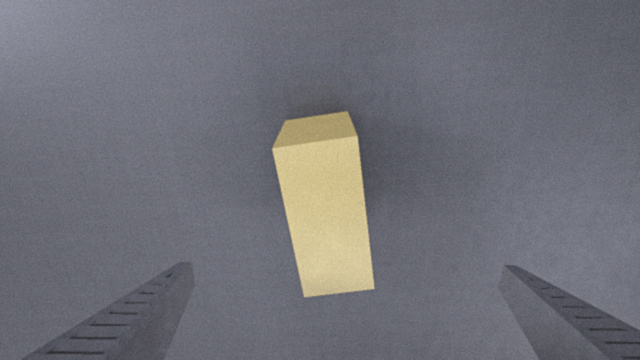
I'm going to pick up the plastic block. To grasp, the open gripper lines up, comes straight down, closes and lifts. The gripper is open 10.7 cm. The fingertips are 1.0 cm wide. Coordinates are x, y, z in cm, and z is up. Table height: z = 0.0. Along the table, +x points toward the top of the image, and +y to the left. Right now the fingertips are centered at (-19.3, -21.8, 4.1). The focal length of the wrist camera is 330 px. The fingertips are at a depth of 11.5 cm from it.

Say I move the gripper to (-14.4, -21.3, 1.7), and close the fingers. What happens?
It's held firmly, and lifts cleanly.

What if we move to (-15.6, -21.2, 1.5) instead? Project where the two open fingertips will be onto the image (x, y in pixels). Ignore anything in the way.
(190, 148) and (471, 151)

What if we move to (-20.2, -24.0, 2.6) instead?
(265, 266) and (531, 268)
